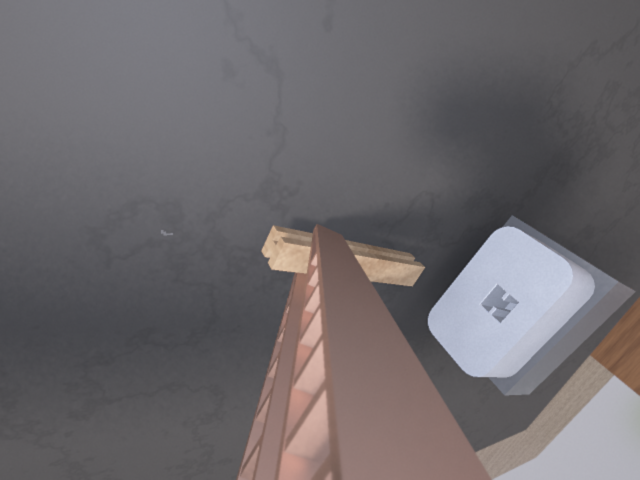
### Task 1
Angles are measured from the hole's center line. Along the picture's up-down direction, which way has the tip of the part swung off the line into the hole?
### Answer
Upward

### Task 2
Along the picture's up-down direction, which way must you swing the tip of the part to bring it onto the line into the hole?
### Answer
Downward

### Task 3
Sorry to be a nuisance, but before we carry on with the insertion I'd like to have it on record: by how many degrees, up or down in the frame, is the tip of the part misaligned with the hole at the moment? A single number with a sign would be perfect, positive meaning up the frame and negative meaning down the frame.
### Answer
+5°

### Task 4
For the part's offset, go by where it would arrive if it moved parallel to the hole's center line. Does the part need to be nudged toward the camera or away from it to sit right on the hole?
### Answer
Toward it

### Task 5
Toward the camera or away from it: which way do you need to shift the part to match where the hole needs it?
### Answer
Toward

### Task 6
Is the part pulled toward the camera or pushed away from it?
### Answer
pushed

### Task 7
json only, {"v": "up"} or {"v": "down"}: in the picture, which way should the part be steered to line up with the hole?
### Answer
{"v": "down"}
